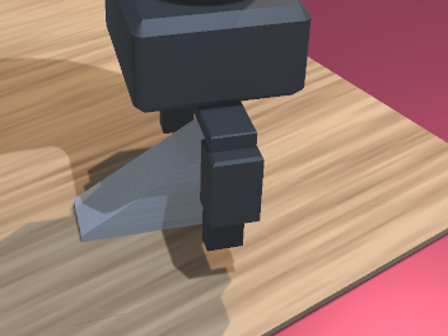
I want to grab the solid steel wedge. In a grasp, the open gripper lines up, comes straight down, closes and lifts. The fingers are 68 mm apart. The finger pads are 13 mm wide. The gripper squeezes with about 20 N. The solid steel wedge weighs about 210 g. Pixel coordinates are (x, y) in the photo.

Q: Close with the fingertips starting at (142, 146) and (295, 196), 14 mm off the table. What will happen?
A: It slips out as the fingers close.
